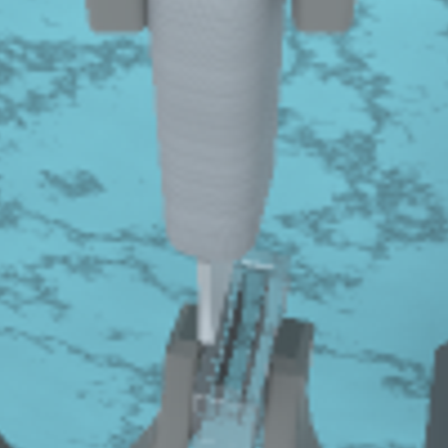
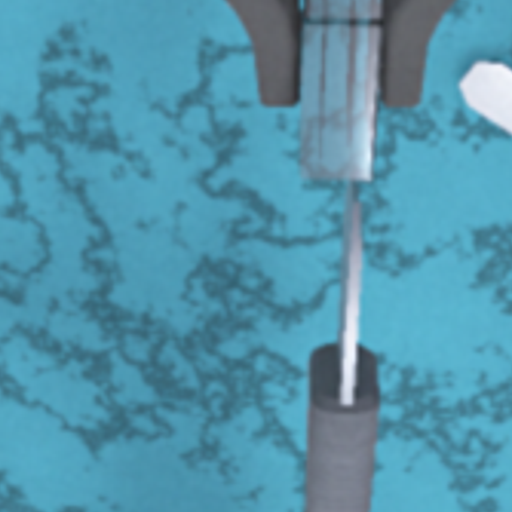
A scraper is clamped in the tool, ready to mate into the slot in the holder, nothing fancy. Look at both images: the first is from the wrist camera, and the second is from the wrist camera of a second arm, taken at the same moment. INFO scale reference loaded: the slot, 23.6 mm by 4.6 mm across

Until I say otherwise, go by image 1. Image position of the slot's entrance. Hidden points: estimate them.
(243, 324)
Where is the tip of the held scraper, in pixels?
(220, 304)
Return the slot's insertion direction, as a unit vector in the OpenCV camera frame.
[0.03, 0.51, 0.86]
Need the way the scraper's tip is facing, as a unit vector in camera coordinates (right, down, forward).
[0.03, 0.51, 0.86]
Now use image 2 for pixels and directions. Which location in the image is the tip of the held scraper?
(355, 186)
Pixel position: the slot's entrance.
(334, 137)
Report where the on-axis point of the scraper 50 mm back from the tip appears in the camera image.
(342, 401)
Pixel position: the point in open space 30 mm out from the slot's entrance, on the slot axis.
(327, 281)
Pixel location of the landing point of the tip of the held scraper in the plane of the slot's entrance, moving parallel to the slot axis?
(357, 139)
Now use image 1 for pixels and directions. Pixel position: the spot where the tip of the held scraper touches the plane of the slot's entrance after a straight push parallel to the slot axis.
(220, 323)
